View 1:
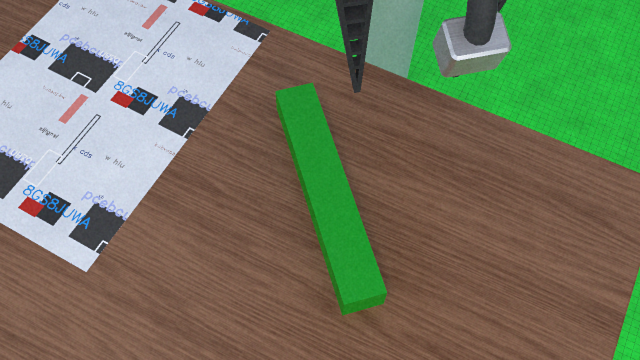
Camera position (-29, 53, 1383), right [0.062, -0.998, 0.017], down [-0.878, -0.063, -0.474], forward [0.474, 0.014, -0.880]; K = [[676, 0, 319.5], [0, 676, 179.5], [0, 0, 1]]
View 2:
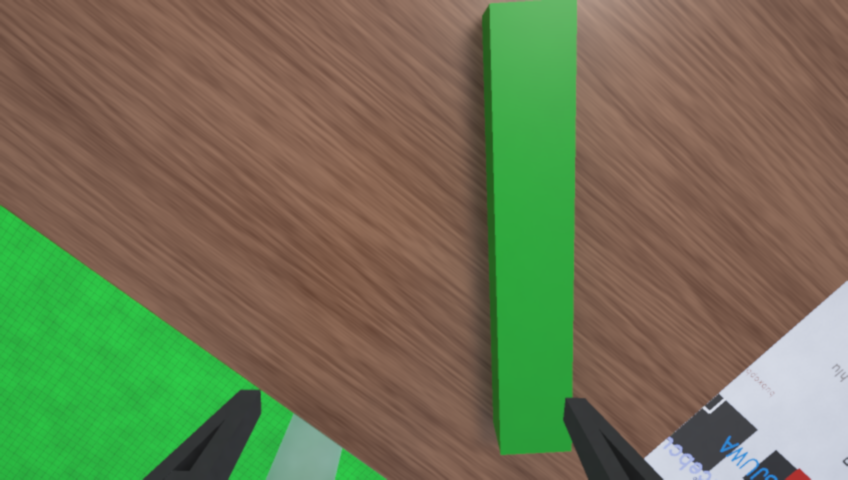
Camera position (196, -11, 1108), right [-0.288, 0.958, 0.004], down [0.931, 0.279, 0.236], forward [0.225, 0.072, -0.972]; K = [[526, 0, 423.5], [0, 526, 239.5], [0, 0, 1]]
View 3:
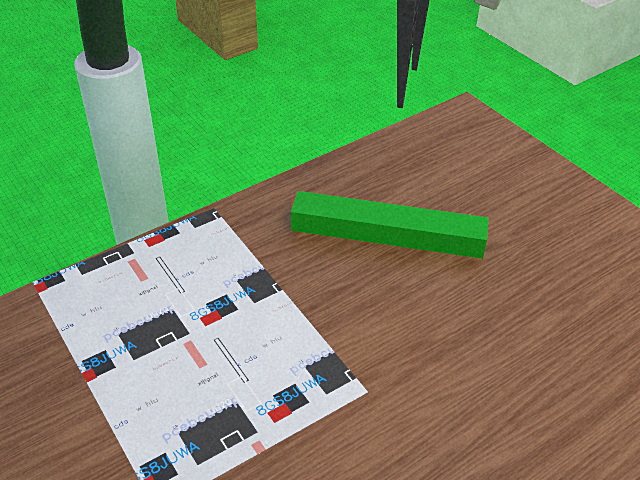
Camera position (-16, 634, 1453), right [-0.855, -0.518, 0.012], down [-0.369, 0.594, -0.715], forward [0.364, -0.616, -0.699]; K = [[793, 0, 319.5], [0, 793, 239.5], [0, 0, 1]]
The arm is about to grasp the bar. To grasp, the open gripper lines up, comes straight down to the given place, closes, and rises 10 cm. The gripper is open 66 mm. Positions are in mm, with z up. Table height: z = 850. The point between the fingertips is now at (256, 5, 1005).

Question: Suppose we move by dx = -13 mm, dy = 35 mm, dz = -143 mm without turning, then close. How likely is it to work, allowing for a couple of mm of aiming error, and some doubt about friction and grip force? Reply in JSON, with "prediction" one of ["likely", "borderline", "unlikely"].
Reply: {"prediction": "borderline"}

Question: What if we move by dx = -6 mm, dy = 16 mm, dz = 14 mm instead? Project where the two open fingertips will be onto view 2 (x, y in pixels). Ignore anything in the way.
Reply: (328, 436) and (671, 444)

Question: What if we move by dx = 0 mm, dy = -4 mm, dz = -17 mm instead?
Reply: (265, 360) and (530, 367)

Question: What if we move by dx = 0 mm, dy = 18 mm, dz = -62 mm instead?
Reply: (369, 316) and (566, 321)

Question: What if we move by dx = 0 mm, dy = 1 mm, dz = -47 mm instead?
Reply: (310, 320) and (527, 326)
